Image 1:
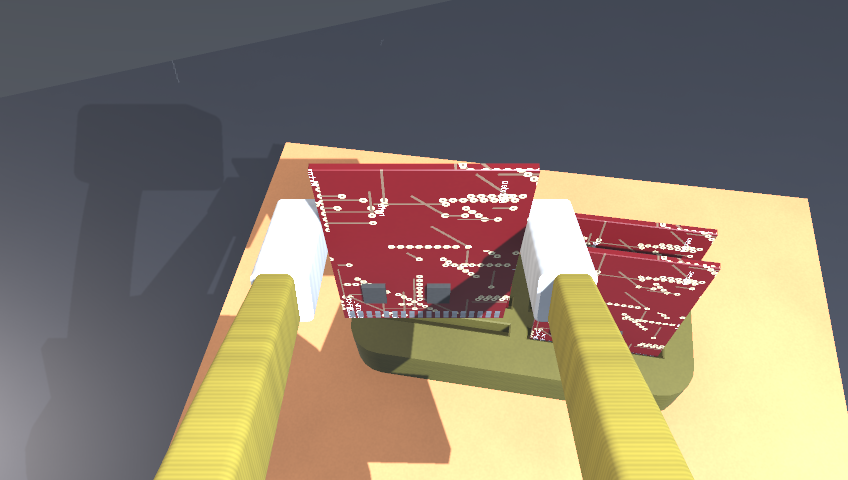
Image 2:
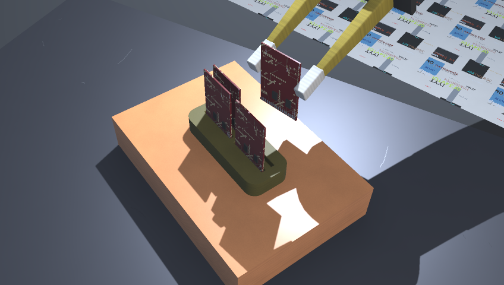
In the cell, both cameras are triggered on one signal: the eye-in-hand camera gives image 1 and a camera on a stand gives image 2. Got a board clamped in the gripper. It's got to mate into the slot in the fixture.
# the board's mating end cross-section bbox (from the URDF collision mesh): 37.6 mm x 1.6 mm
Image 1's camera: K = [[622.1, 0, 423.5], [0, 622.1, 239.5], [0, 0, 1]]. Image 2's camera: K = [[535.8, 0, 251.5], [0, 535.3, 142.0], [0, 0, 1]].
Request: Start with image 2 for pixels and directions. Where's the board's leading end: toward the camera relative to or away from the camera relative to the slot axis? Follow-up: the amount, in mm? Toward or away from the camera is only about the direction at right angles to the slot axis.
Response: away, 10.3 mm
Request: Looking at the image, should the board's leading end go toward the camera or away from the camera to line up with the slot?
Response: toward
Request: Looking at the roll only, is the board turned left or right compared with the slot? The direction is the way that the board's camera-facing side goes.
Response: right
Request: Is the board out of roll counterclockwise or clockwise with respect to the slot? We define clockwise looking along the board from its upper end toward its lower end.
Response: counterclockwise
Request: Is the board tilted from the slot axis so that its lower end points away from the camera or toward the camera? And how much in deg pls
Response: toward, 2°
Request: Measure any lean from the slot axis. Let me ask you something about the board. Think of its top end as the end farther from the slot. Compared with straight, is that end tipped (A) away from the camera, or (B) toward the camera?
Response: A
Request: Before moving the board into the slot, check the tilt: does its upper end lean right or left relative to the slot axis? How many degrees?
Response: left, 2°
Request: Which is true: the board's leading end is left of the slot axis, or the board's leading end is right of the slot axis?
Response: right
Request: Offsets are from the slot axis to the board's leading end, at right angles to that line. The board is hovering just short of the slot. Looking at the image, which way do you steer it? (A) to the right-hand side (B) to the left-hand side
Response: B
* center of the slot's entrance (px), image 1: (444, 320)
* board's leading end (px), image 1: (424, 315)
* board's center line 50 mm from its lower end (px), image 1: (424, 189)
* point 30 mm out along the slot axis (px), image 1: (442, 272)
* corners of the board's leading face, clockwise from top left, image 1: (345, 312), (502, 312), (502, 318), (345, 318)
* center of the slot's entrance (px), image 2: (258, 150)
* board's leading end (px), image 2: (278, 109)
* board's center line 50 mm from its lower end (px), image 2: (280, 59)
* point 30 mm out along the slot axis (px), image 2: (259, 126)
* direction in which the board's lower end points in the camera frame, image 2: [0.01, 0.69, 0.73]
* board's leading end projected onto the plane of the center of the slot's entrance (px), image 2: (275, 142)
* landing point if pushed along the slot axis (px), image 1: (429, 374)
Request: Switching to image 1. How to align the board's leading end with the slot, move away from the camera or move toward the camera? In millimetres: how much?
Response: away, 17.0 mm
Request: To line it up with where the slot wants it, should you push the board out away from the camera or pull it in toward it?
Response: Push out
